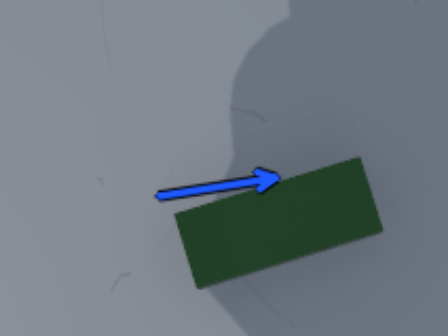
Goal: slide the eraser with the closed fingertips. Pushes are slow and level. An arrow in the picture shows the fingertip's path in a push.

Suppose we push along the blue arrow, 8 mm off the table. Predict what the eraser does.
It slides along with almost no turn.
